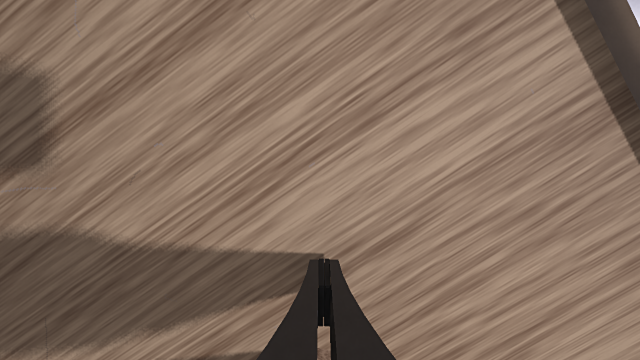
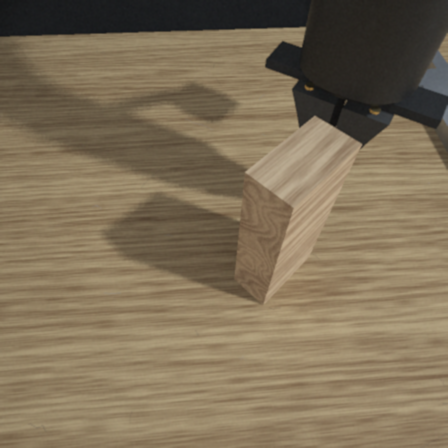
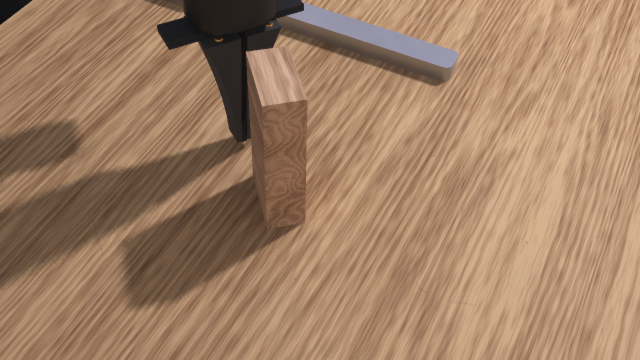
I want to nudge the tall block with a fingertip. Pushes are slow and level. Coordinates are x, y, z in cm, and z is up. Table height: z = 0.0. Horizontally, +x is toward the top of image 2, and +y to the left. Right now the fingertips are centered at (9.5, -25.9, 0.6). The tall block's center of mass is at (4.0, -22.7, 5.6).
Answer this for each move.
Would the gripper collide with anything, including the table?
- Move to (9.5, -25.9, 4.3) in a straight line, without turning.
No
